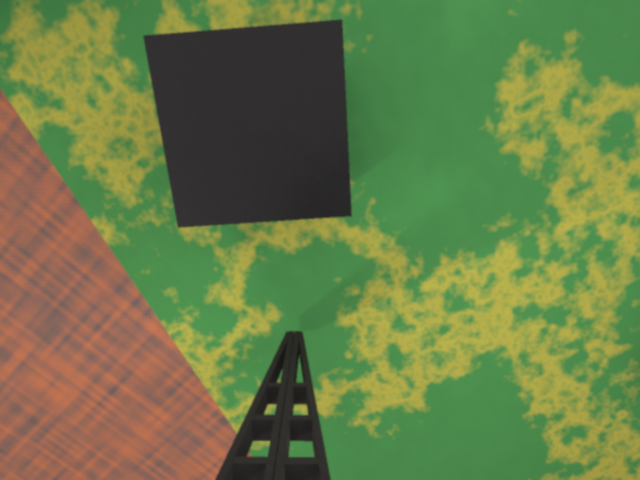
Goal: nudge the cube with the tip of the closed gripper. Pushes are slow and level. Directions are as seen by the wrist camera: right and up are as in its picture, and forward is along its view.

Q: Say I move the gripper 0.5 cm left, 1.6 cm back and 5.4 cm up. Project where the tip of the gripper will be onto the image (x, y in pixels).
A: (274, 174)

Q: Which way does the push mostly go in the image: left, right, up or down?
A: up

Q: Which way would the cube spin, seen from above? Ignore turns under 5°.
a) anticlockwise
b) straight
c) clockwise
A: b

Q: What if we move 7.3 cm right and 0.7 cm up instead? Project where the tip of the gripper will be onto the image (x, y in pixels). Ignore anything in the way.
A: (507, 318)

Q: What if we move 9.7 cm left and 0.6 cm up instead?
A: (13, 321)

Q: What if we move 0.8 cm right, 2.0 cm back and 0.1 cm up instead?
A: (318, 353)

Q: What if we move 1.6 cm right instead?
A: (342, 338)

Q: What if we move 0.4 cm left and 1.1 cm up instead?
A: (284, 307)
